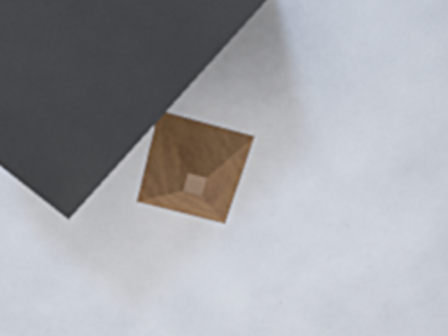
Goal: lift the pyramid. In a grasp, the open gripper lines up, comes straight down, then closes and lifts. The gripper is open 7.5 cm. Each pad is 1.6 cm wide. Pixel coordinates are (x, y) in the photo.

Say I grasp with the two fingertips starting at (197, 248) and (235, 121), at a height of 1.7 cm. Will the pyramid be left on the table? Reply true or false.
true
